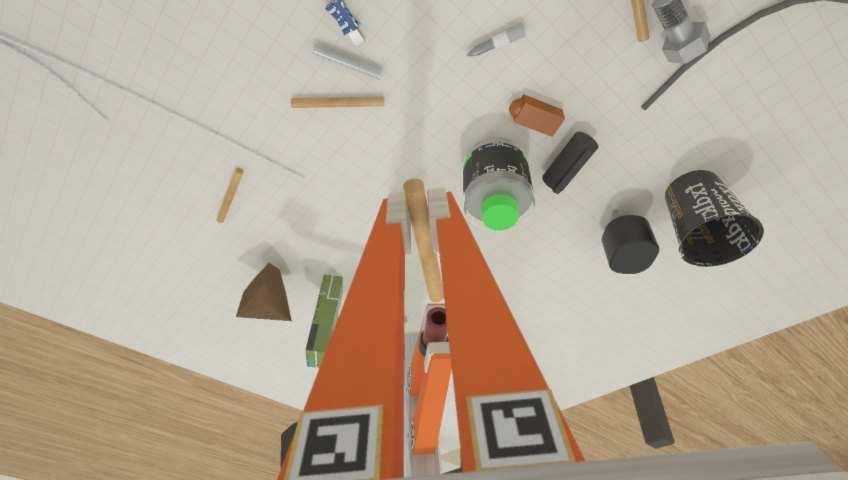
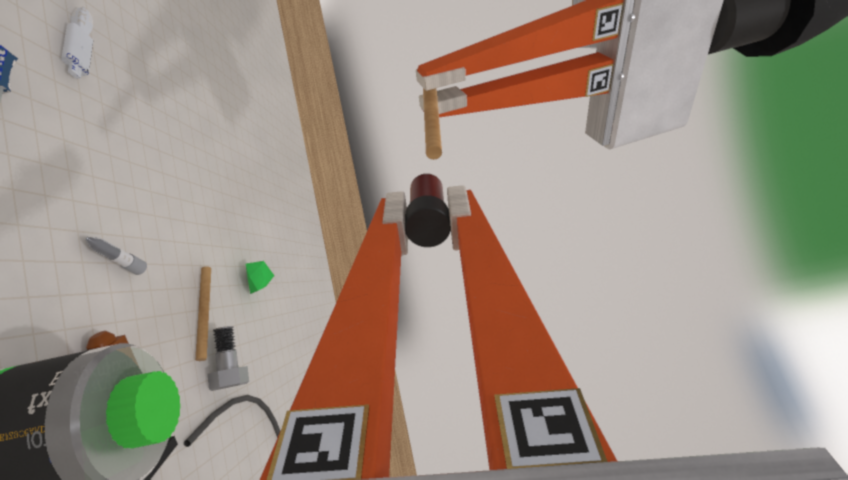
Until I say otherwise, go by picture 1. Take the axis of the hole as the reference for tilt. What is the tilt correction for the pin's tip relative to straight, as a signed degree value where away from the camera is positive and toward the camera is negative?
-4°
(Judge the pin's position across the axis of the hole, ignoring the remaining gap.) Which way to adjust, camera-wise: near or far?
Far.
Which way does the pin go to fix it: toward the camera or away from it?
Away from the camera, 5 mm.
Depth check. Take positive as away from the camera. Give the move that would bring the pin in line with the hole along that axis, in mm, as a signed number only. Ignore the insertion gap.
+5
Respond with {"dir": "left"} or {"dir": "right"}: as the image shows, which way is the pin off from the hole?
{"dir": "left"}
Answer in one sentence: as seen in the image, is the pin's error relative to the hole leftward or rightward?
Its error is leftward.
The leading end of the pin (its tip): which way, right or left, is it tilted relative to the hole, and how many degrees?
Right, 12°
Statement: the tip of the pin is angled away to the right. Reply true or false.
true
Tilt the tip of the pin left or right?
Left
